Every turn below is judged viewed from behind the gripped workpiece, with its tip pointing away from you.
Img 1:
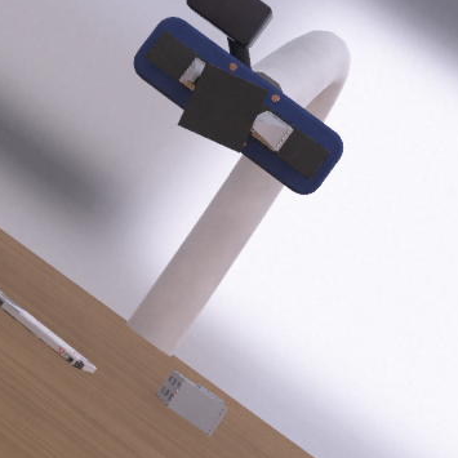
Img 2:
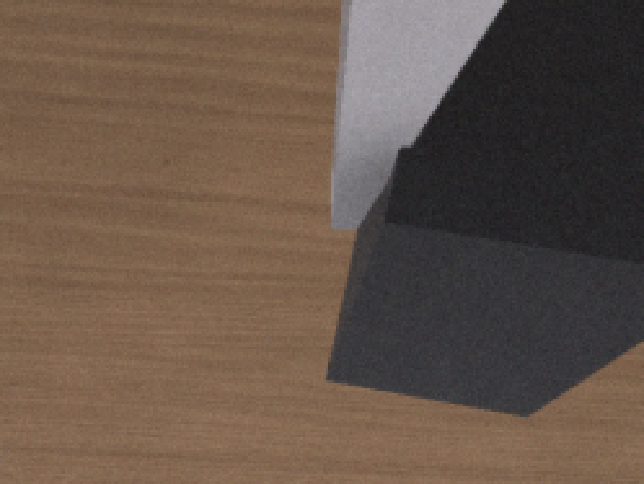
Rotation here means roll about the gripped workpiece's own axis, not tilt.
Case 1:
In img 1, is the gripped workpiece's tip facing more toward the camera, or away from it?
toward
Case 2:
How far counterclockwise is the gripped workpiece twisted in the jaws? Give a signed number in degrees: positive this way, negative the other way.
-12
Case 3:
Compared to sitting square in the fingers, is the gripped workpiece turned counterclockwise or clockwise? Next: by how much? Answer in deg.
12° clockwise
